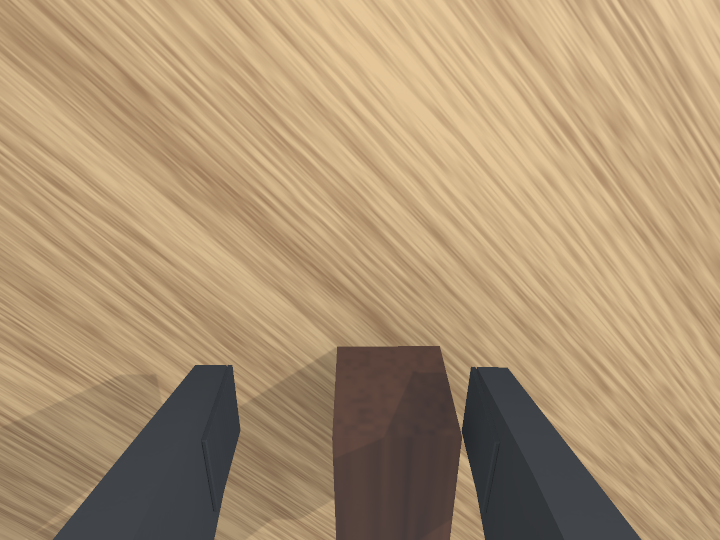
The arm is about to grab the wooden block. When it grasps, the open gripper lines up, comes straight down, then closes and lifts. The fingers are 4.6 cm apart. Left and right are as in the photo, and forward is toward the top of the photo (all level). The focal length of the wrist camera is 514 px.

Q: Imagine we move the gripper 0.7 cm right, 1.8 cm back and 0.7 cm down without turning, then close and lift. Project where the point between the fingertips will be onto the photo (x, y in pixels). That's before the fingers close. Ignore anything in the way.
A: (382, 440)

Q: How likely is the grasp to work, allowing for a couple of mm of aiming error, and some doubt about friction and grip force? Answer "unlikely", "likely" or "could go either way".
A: likely

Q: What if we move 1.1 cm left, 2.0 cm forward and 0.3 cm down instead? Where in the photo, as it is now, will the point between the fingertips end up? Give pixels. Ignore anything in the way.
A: (295, 309)
